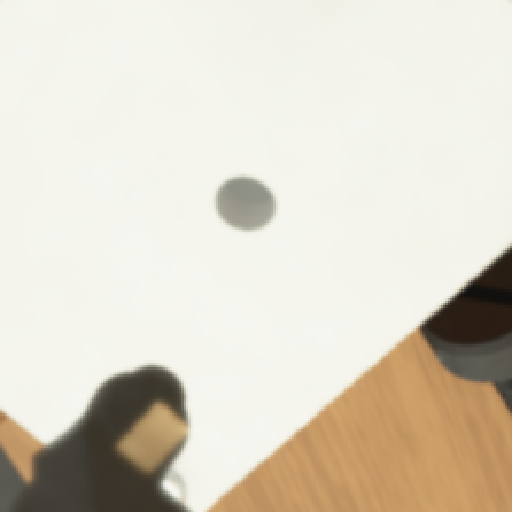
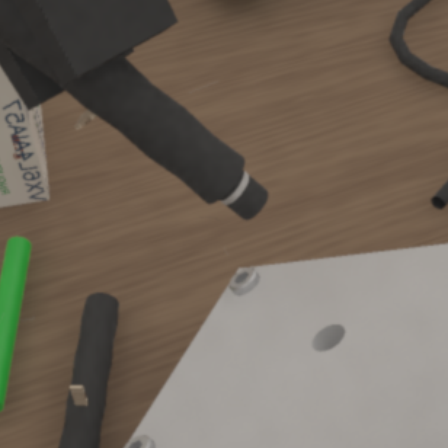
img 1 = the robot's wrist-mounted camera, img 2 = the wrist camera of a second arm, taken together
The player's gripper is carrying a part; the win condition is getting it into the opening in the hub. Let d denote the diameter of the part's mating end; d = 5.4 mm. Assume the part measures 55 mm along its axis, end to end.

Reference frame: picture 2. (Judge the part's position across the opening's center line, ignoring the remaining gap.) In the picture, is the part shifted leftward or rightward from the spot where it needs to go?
It's shifted rightward.
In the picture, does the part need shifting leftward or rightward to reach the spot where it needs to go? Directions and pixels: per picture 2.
It needs shifting leftward.
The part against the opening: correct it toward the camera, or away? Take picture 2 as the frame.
away
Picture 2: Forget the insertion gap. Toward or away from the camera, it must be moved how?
Away from the camera
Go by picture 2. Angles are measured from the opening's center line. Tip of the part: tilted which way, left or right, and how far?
16° to the right
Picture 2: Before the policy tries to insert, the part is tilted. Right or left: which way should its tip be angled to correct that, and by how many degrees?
Left, 16 degrees
